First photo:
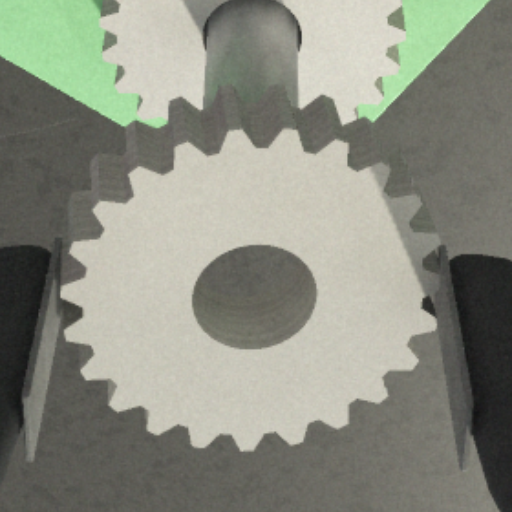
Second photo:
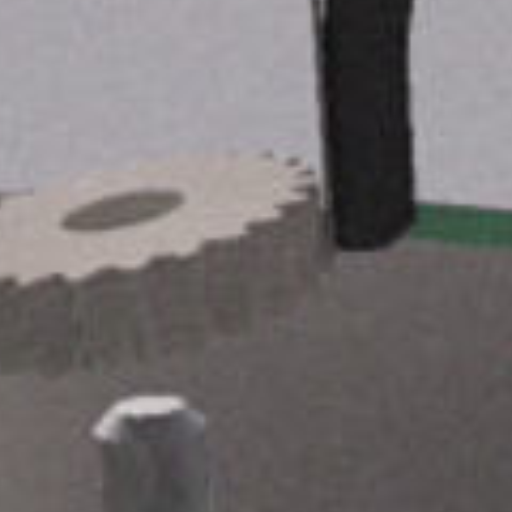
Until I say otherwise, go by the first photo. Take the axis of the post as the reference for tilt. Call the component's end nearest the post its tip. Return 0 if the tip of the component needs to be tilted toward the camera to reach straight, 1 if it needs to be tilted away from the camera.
0
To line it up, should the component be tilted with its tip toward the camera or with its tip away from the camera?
Tilt it 7.8° with its tip toward the camera.
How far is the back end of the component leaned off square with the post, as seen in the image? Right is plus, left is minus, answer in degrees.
6.7°
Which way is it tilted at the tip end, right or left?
left
